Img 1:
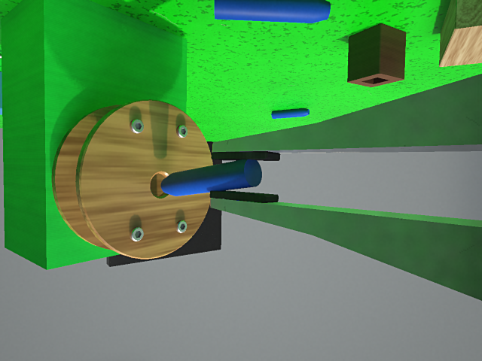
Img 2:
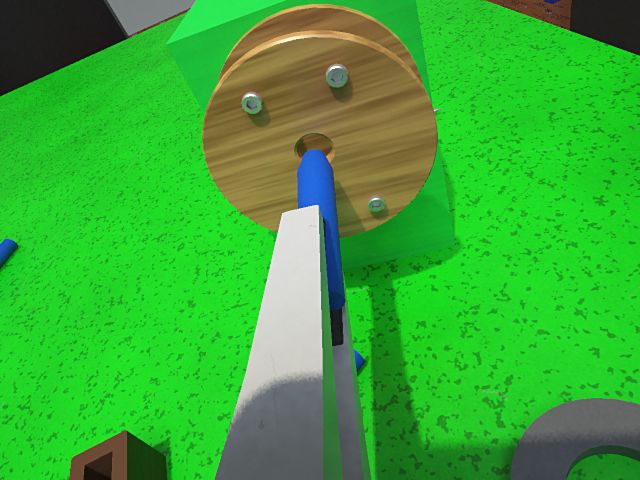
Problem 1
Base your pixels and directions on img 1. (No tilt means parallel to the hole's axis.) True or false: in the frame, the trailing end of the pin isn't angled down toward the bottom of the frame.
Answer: True
